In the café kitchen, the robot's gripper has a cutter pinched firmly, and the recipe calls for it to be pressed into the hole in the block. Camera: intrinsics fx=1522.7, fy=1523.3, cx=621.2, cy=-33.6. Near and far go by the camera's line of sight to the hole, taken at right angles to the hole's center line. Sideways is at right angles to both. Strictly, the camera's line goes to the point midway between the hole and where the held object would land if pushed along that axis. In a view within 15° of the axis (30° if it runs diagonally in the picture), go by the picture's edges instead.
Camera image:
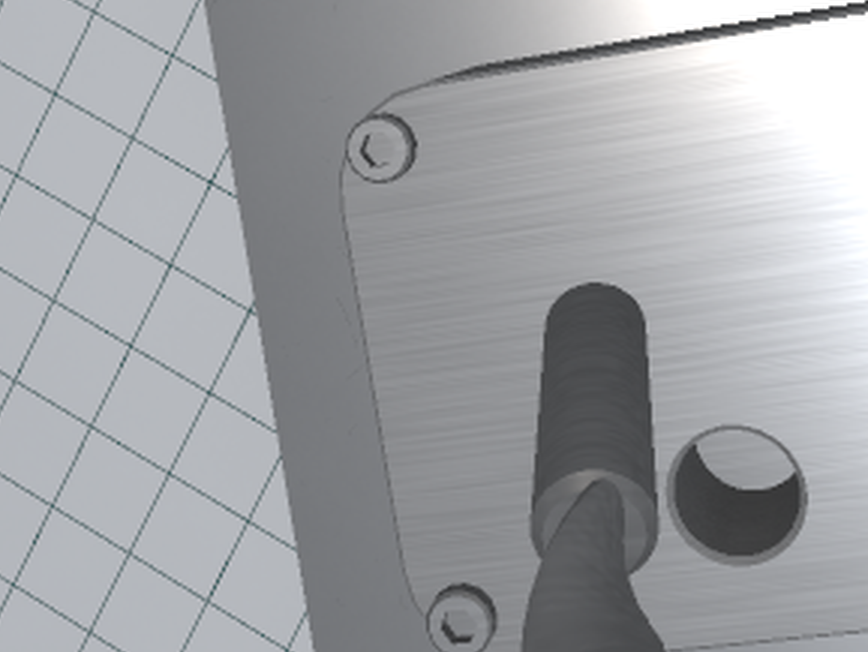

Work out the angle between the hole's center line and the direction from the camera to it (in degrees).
20 degrees
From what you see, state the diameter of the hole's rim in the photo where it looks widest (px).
131 px
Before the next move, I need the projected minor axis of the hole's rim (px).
123 px
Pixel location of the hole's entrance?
x=736, y=495
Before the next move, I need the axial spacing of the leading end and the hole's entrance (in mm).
3.2 mm
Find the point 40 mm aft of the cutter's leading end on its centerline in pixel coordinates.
x=594, y=601
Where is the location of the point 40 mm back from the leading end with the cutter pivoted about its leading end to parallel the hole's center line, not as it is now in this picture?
x=490, y=474
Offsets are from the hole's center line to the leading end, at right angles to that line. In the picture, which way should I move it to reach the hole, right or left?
right
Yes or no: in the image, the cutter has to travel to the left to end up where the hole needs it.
No
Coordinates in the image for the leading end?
x=595, y=324
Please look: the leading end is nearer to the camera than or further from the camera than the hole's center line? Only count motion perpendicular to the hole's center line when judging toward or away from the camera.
Nearer
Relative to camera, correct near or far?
Far
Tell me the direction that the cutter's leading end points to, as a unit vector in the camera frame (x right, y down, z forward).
[-0.02, -0.23, 0.97]
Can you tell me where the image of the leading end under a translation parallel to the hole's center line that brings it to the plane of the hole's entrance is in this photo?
x=601, y=316
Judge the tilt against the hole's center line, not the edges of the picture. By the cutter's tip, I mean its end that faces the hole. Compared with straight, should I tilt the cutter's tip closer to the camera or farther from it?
Farther from the camera.
